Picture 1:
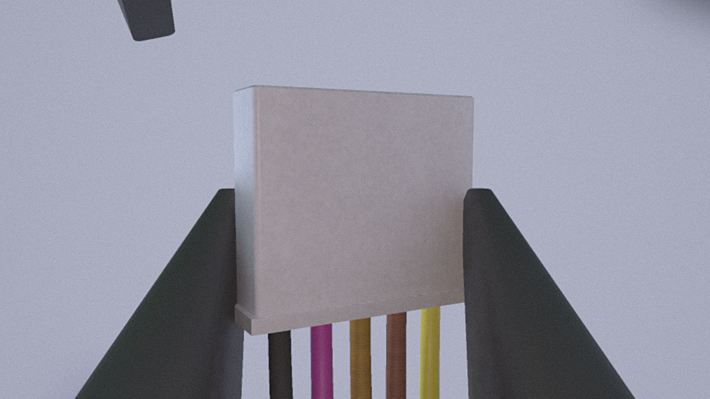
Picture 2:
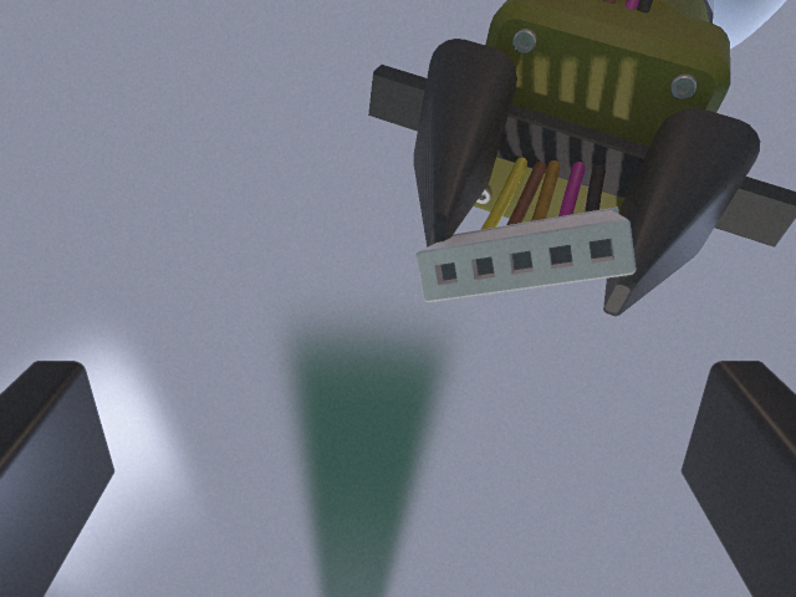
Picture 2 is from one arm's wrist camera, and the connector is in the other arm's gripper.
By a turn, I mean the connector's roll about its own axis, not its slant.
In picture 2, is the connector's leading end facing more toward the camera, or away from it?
Toward
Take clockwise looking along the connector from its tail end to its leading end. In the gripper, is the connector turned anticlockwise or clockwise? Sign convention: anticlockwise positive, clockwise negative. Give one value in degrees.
-29
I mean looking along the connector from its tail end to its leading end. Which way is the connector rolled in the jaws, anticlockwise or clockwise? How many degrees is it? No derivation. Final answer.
29 degrees clockwise
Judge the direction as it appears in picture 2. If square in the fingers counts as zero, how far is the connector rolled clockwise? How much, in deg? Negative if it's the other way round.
-29
